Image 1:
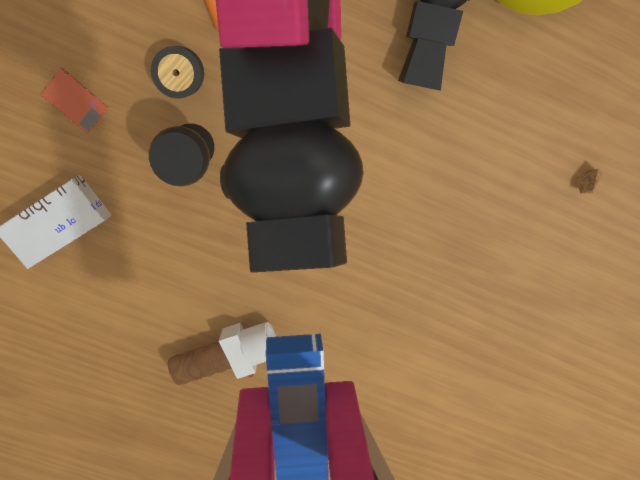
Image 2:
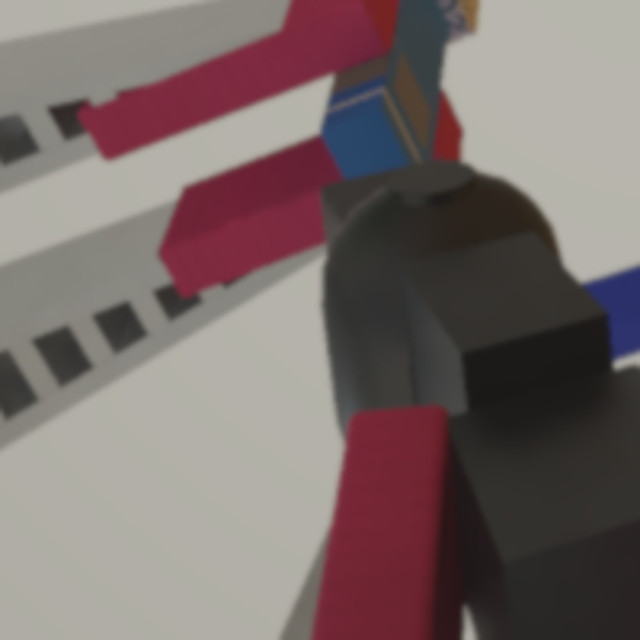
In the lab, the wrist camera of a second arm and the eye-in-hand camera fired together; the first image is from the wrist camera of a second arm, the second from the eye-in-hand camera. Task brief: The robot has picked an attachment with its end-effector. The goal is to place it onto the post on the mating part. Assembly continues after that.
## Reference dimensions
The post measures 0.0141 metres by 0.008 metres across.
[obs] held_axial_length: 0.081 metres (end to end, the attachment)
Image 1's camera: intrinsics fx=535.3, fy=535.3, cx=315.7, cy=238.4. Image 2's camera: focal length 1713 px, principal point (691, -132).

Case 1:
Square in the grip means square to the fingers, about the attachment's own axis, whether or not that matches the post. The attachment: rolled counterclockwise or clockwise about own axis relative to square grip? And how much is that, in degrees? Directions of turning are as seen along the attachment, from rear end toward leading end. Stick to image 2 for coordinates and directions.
1° counterclockwise
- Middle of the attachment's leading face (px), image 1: (299, 267)
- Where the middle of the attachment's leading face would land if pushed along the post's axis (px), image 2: (406, 173)
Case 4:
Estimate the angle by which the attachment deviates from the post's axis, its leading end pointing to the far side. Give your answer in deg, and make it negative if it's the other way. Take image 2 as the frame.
13
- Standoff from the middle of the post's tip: 19.2 mm
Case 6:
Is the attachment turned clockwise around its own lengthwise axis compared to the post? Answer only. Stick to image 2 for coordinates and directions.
Yes
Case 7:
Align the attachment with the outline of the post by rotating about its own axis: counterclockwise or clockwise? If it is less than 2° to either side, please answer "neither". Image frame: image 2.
Counterclockwise
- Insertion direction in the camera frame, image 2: [-0.08, -0.32, 0.94]
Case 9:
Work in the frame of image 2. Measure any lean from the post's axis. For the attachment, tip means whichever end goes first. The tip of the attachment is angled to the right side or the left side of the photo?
It is angled to the left side.
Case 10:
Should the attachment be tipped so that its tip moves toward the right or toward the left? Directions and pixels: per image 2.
Its tip should move toward the right.
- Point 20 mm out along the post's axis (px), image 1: (289, 271)
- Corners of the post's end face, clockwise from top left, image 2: (319, 130), (379, 107), (426, 201), (367, 223)
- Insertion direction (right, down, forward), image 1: [0.04, 0.93, 0.36]
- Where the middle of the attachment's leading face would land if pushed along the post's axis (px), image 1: (303, 336)
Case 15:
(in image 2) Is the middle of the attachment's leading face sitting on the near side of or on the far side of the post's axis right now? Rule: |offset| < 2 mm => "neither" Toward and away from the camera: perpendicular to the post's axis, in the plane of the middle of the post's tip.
neither
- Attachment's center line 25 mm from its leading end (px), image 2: (456, 345)
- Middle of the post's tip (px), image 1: (294, 343)
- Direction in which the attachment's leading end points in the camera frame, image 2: [-0.41, -0.15, 0.90]
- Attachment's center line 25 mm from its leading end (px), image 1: (292, 165)
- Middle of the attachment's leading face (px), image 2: (394, 256)
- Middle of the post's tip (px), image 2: (373, 166)
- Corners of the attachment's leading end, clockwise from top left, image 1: (248, 272), (270, 268), (348, 263), (334, 267)
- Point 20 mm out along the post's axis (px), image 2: (356, 252)
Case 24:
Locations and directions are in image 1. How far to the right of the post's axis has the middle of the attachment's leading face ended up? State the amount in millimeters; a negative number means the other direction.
2.6
